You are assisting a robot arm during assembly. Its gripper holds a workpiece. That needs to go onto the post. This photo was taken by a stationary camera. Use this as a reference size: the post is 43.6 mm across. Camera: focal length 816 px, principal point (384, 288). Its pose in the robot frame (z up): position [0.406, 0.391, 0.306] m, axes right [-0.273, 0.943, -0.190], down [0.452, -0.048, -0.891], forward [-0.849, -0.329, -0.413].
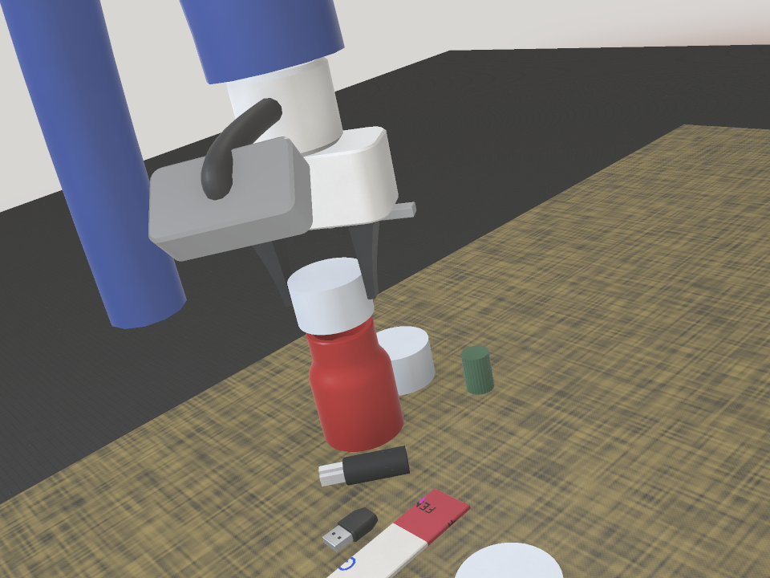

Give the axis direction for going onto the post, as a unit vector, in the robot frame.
[0.00, 0.00, -1.00]

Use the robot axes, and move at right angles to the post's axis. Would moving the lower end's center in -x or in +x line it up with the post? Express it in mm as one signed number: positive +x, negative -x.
-0.5

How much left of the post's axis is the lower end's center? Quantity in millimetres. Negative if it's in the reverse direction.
0.3

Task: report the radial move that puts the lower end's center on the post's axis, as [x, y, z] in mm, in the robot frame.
[-0.5, 0.1, 0.0]

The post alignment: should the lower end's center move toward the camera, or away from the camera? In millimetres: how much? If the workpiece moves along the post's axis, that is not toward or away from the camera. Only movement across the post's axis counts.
away, 0.5 mm

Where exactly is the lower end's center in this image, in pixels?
(336, 315)

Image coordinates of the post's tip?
(339, 326)

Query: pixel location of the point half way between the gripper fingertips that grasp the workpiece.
(331, 299)

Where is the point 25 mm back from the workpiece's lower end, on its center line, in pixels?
(327, 280)

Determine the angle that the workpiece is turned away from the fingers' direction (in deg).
0°

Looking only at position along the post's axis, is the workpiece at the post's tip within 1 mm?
no

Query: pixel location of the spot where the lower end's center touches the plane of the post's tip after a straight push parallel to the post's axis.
(339, 326)

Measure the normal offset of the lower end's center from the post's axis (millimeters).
0.6 mm
